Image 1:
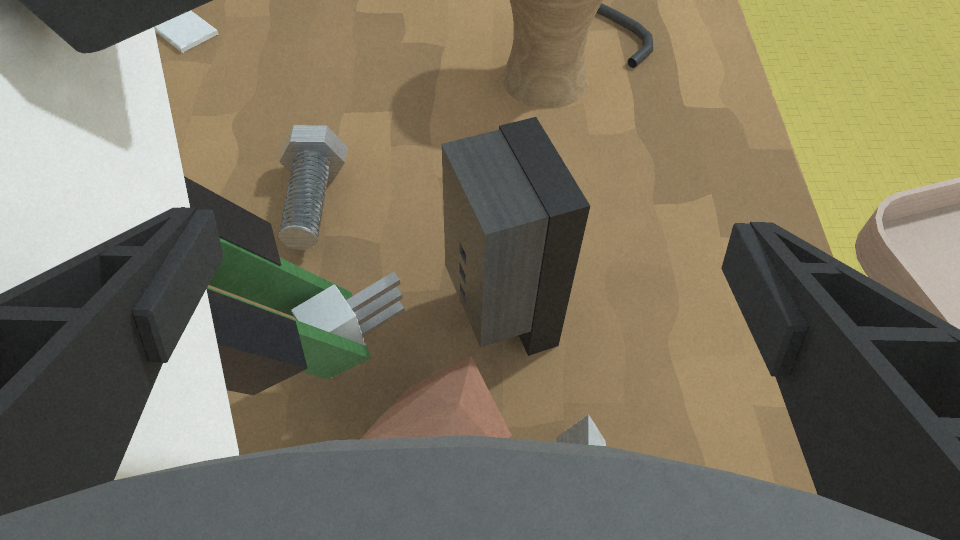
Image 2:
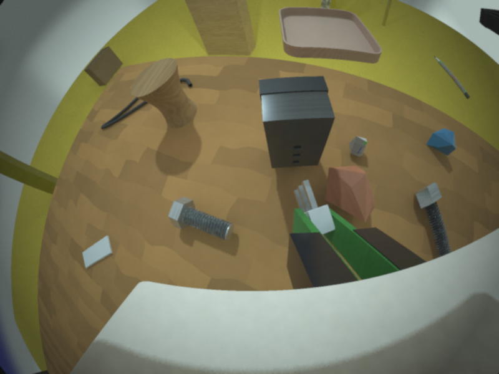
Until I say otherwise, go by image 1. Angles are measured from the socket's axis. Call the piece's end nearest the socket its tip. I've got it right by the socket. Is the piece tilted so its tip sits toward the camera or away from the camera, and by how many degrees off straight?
Tip away from the camera, 4°

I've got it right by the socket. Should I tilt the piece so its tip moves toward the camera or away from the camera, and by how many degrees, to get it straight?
Tip toward the camera, 4°

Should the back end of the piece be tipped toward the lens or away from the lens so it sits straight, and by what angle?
Away from the lens, 4°

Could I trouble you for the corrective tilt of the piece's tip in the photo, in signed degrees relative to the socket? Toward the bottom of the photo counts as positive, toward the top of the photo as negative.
+15°
